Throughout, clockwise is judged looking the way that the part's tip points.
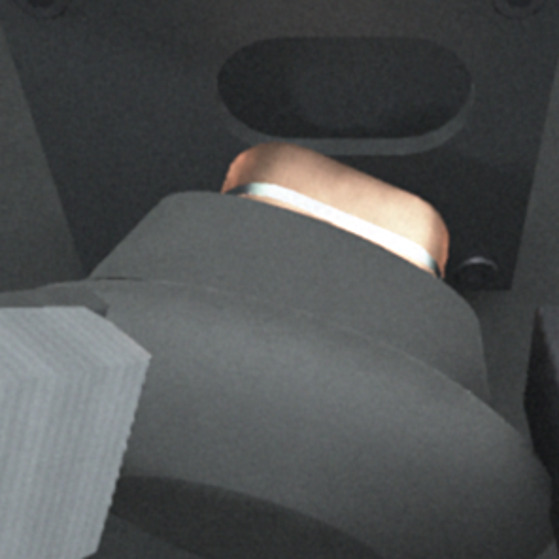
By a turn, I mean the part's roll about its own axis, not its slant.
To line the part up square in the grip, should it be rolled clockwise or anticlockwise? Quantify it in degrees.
22.0° anticlockwise
